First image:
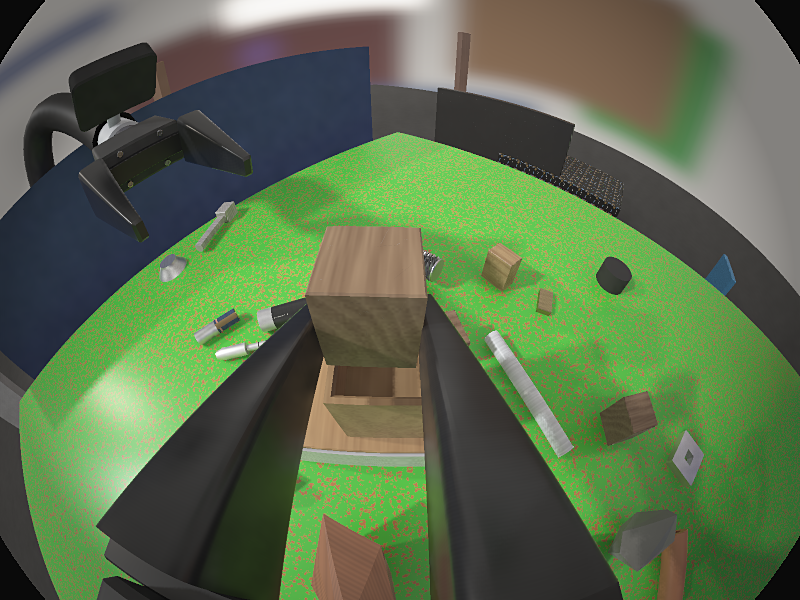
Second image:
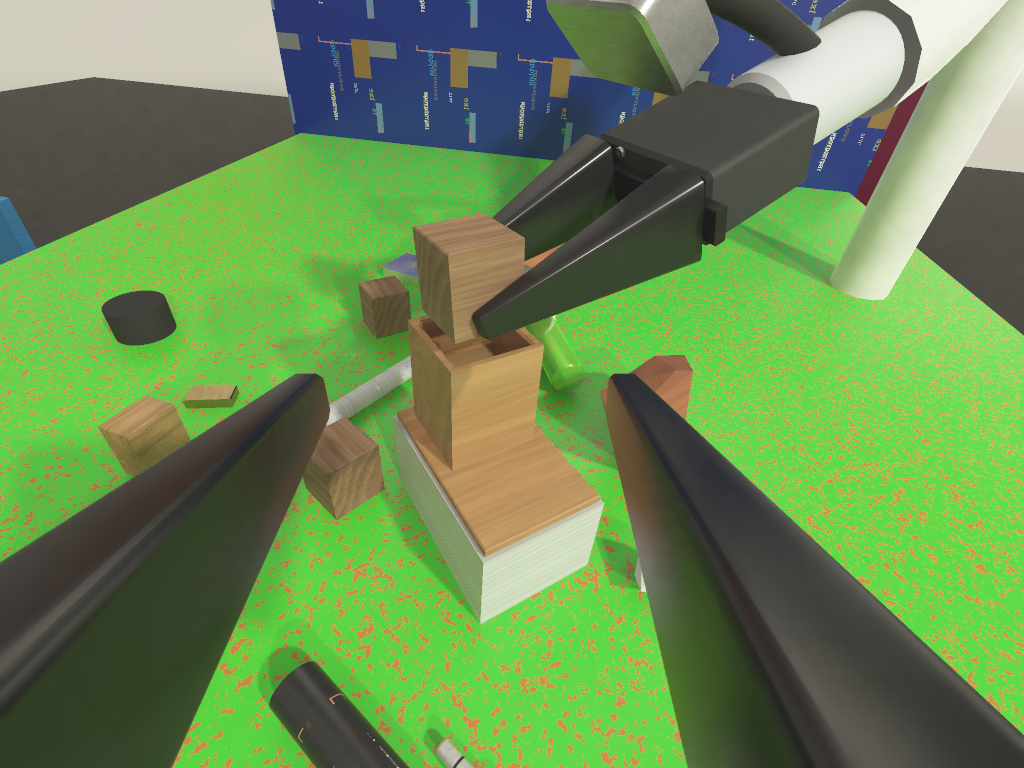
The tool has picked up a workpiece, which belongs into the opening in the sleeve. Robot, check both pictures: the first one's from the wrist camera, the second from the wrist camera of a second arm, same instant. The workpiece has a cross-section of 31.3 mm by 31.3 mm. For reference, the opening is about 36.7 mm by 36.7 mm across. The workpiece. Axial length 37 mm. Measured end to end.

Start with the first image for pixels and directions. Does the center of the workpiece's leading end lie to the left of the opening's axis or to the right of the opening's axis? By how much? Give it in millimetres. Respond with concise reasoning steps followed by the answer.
Leading end at [373, 331], opening at [383, 353]
Gap along the axis ≈ 10.6 mm
Pushed straight in, it lands at [375, 345]
Its miss has a component of 7.8 px to the left
Scale that way ≈ 2.46 px/mm
Offset = 7.8 / 2.46 = 3.2 mm
Answer: 3.2 mm left

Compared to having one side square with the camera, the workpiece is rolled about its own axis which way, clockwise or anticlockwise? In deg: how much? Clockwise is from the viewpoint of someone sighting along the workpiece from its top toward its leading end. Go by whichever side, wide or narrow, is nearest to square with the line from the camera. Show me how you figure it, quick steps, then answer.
Across its leading end, its midline runs from [334, 330] to [412, 332]
Square to the camera, that would run from [334, 333] to [412, 329]
So it's rolled about 6° clockwise
Answer: 6° clockwise

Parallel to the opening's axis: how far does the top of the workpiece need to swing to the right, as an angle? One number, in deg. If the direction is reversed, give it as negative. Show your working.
Leading end at [373, 331]
30 mm back along its center line: [370, 273]
If it were straight, that would be at [366, 276]
The difference has a component of 4.5 px to the right
At about 3.32 px/mm, that's 4.5 / 3.32 = 1.4 mm
Its top leans asin(1.4 / 30) = 3° that way, so its leading end points to the left
Answer: -3

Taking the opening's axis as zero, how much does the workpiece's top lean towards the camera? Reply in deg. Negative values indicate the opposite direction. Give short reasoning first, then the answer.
Leading end at [373, 331]
30 mm back along its center line: [370, 273]
If it were straight, that would be at [366, 276]
The difference has a component of 2.9 px further from the camera
At about 2.35 px/mm, that's 2.9 / 2.35 = 1.2 mm
Its top leans asin(1.2 / 30) = 2° that way, so its leading end points nearer to the camera
Answer: -2

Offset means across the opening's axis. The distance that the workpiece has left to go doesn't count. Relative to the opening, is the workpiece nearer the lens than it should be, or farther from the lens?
Farther

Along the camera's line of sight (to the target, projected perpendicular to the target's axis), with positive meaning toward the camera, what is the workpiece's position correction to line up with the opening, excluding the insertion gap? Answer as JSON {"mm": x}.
{"mm": 3.9}
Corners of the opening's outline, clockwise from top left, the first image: [344, 316], [427, 316], [431, 395], [334, 394]
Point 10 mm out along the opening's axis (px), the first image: [382, 340]
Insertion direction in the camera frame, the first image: [0.00, 0.64, 0.77]
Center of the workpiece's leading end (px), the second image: [471, 317]
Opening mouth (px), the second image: [474, 332]
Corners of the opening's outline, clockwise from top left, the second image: [419, 322], [490, 304], [531, 343], [455, 365]
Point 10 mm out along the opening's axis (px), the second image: [474, 312]
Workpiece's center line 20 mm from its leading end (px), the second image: [469, 273]
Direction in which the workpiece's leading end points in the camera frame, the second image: [0.00, 0.79, 0.61]
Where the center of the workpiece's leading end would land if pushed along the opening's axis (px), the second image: [471, 338]

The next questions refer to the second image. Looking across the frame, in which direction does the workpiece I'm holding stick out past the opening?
To the left.

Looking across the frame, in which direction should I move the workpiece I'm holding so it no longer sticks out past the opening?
To the right.

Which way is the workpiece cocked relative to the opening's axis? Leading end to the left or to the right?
Right

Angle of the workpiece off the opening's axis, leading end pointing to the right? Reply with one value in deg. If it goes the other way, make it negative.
3
